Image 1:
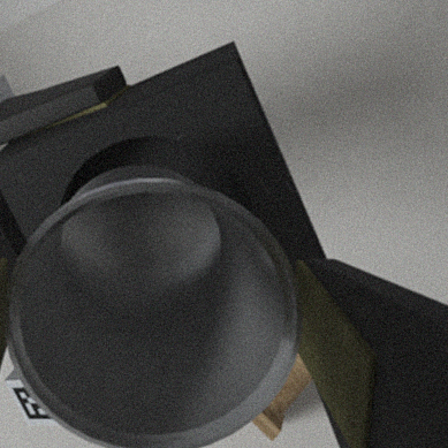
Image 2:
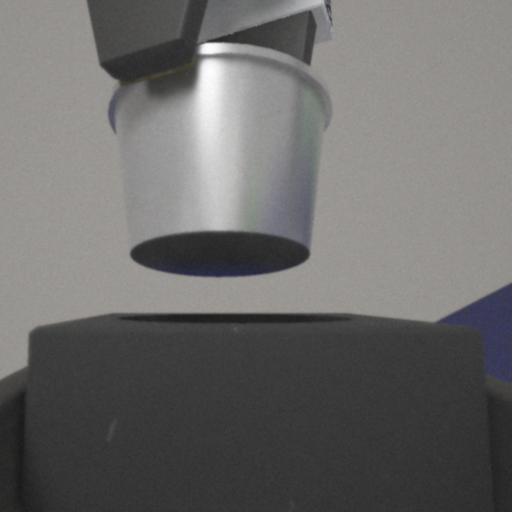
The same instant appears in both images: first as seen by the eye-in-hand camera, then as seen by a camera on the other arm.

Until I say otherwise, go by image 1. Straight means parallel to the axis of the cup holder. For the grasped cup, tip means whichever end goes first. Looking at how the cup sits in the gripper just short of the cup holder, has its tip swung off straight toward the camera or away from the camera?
Its tip has swung 6° away from the camera.
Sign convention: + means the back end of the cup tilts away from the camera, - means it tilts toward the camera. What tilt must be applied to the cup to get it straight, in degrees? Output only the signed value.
+6
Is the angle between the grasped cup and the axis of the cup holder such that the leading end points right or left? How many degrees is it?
9 degrees left
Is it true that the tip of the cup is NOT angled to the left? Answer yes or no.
no
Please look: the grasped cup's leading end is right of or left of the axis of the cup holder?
Left
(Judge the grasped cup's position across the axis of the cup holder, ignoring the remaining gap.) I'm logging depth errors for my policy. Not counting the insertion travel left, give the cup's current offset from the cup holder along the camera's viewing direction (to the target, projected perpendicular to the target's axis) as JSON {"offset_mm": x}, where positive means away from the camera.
{"offset_mm": -1.7}
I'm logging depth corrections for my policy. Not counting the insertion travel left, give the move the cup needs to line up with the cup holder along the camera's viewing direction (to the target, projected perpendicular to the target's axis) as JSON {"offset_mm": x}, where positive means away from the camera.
{"offset_mm": 1.7}
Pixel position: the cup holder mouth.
[155, 231]
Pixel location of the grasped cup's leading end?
[140, 245]
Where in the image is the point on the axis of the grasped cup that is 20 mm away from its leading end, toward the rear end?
[146, 286]
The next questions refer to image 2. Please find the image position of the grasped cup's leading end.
[219, 257]
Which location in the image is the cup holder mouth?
[233, 317]
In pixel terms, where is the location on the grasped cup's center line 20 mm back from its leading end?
[219, 172]
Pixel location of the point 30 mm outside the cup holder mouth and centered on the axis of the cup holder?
[232, 180]
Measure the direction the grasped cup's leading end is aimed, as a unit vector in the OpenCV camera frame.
[-0.01, 0.96, -0.29]
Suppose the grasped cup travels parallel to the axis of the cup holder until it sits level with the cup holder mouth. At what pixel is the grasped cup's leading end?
[219, 317]
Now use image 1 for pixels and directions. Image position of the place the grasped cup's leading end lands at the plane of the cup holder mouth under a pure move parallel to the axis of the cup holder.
[145, 222]
